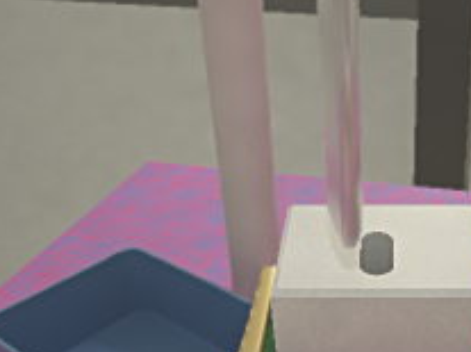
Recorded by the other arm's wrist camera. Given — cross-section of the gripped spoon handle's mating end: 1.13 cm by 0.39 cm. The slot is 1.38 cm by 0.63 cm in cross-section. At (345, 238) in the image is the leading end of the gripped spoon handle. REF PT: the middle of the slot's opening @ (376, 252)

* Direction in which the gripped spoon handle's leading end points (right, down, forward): [0.00, 0.83, 0.55]
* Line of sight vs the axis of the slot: 54°
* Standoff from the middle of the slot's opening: 7.0 mm
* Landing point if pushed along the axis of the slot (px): (346, 269)
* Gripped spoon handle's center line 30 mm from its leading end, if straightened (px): (340, 76)
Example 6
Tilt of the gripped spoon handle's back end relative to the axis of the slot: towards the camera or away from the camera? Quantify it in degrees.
0°
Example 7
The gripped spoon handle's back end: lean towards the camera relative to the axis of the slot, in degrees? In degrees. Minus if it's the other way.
0
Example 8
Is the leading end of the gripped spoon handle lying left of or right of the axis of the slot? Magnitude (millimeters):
Left, 5.5 mm
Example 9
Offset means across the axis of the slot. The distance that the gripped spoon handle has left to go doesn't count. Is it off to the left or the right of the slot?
left
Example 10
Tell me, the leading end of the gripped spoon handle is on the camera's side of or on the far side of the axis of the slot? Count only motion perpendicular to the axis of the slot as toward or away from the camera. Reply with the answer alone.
Camera's side
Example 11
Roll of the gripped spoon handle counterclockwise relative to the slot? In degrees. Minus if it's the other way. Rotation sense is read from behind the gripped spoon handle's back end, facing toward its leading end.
19
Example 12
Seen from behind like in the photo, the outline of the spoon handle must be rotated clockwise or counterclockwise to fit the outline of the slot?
clockwise
